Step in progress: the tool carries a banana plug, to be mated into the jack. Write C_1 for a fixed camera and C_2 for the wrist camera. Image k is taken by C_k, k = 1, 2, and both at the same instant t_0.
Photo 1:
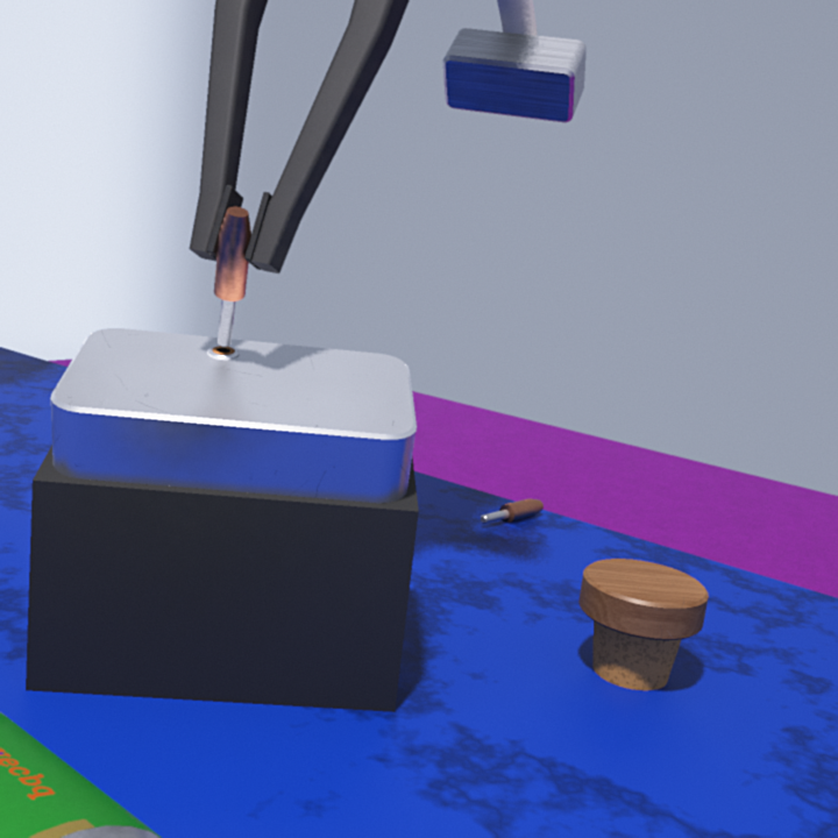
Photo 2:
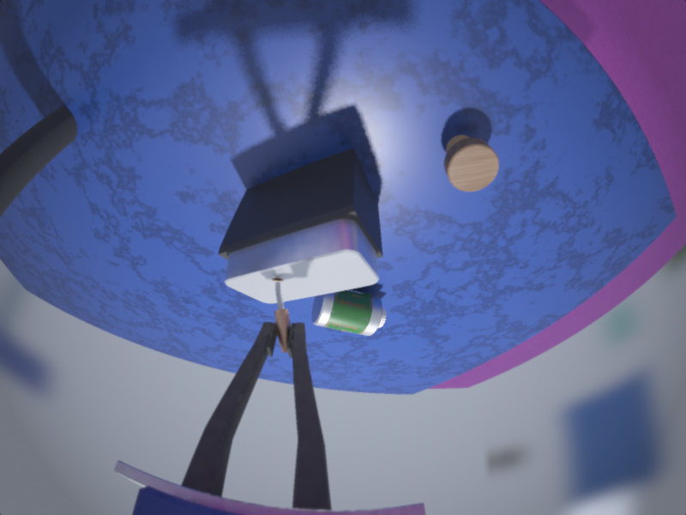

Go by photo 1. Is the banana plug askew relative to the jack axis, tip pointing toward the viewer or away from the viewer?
away
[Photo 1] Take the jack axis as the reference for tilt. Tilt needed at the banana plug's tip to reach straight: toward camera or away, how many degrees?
Toward, 11°
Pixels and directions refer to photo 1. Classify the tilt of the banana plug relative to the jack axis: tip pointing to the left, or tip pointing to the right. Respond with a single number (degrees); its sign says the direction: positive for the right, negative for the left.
-3
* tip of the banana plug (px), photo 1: (224, 344)
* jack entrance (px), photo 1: (223, 350)
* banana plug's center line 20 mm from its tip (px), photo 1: (230, 287)
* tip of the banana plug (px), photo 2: (277, 282)
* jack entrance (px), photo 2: (277, 279)
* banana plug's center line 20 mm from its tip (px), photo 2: (281, 313)
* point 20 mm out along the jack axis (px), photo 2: (276, 309)
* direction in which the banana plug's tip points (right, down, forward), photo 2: [-0.19, -0.93, 0.31]
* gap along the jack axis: 2 mm
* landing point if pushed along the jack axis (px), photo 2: (277, 279)
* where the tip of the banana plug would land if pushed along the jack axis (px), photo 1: (223, 350)
